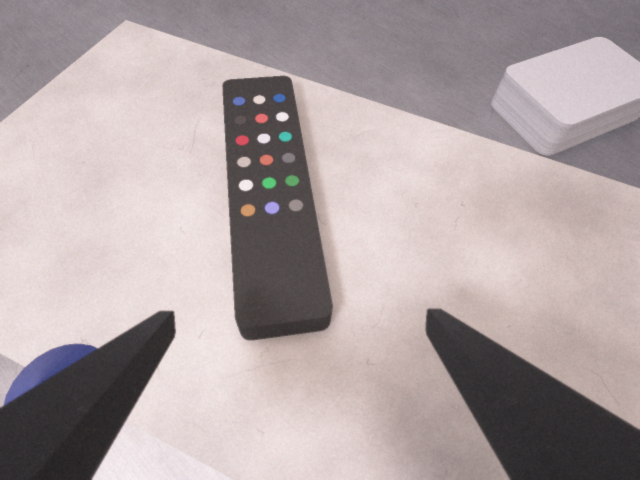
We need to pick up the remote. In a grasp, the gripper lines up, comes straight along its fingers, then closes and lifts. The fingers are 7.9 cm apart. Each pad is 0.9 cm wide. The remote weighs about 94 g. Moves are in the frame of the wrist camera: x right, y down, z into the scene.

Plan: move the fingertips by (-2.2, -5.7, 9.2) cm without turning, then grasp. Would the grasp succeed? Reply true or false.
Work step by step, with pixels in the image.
Open fingertips: (191, 180) and (341, 180)
Their height above the table: 1.4 cm
Way in: clear.
The fingers overlap it by 0.9 cm from their tips.
Width at the pads: 4.3 cm
Once gripped, the pads press on it about 10° from head-on.
Weight: about 94 g
Center of mass: (269, 187)
The pads can hold that.
Answer: true
